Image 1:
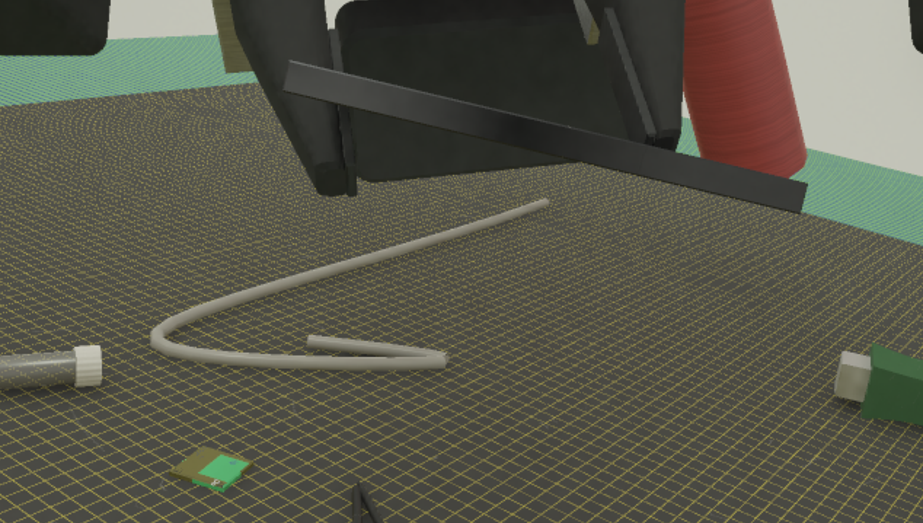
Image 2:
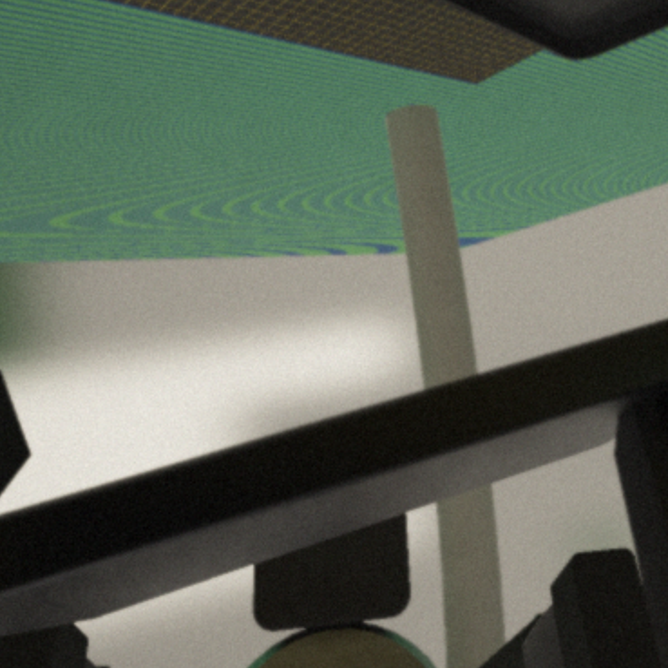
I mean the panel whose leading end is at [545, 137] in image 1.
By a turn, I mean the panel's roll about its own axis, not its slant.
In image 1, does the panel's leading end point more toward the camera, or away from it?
toward

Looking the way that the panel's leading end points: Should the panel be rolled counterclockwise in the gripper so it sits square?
no

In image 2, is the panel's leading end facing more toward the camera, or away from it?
away
